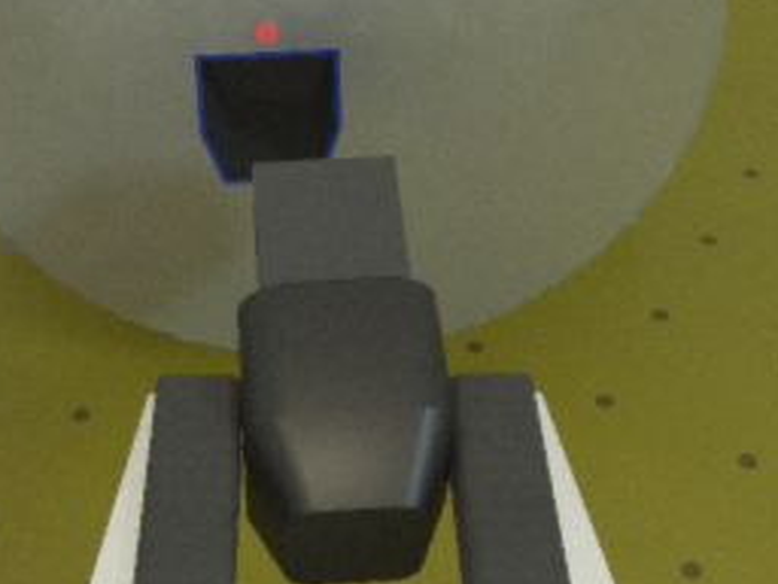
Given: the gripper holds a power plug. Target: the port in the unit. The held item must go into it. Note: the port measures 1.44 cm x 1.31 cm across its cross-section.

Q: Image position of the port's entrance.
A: [270, 118]
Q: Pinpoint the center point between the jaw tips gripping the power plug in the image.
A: [344, 411]
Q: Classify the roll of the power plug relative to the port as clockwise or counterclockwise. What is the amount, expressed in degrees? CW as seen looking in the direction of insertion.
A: Clockwise, 1°
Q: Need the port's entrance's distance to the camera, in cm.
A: 15.5 cm
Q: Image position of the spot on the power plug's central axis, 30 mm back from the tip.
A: [353, 525]
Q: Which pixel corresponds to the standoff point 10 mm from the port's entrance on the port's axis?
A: [272, 180]
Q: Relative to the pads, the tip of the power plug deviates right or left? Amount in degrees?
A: Left, 4°
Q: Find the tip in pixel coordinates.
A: [322, 204]
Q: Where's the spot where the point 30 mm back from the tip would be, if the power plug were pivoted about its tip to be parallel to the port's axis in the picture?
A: [341, 454]
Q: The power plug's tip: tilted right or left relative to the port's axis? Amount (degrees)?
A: Left, 1°
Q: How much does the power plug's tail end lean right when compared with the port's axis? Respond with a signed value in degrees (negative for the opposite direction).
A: 1
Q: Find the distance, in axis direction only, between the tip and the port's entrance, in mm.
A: 11.7 mm
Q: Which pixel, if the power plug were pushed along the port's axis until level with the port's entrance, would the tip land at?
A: [316, 130]
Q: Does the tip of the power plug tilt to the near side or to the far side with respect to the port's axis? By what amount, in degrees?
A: Near side, 17°
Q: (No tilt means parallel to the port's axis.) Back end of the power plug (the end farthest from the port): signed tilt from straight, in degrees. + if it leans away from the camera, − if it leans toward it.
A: 17°
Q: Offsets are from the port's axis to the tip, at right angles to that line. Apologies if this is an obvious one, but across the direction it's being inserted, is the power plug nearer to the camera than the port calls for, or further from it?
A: further
